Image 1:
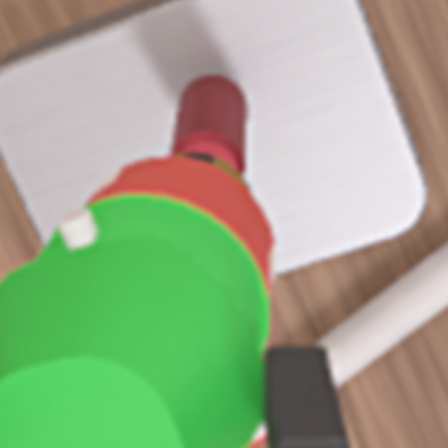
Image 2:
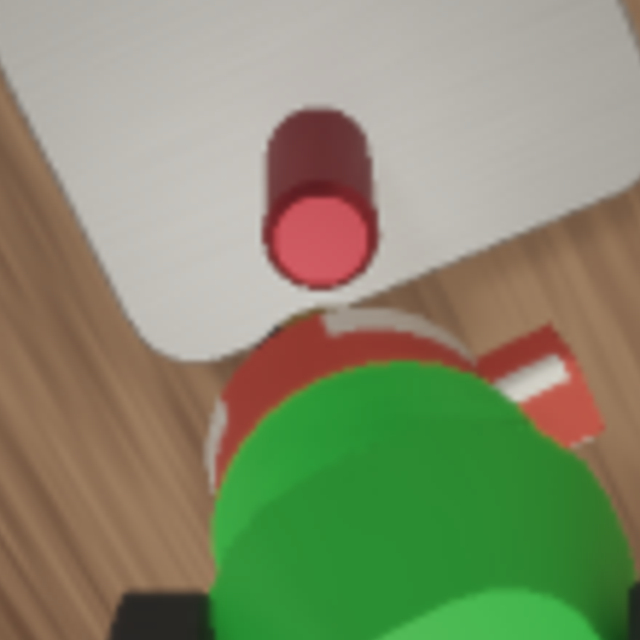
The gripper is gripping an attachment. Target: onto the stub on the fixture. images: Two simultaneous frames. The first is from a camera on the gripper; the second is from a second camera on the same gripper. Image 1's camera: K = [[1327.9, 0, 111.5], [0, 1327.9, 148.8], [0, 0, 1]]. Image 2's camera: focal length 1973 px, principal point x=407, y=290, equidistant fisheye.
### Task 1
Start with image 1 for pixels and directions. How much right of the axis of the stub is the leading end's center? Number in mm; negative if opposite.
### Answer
-0.7
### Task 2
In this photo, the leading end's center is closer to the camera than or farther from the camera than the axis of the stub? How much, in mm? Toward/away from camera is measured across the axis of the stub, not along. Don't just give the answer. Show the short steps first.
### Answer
Image 1: leading end at x=196, y=207, stub at x=206, y=170
Image 2: leading end at x=329, y=386, stub at x=321, y=240
Let g be the gap along the axis, d the offset away from image 1's camera, and s the offset to the right in image 1
s ≈ -0.7 mm
In image 1 it looks 5.0 mm out along the axis: 0.38 g + 0.92 d = 5.0
In image 2 it looks 13.2 mm out along the axis: 0.34 g - 0.94 d - 0.09 s = 13.2
Solving: g = 25.1 mm, d = -4.9 mm
Answer: 4.9 mm closer
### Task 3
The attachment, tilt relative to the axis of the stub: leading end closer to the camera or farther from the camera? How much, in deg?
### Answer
1 degree closer
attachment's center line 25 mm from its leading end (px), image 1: x=155, y=293
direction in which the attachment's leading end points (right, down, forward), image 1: [0.25, -0.36, 0.90]
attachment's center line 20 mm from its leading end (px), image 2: x=370, y=482
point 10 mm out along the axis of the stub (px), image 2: x=322, y=275
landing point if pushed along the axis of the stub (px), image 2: x=325, y=287
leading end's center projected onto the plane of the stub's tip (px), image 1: x=204, y=139
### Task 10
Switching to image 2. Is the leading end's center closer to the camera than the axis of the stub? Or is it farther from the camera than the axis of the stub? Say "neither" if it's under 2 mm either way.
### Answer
farther
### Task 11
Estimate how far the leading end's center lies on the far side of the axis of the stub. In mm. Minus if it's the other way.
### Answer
5.1
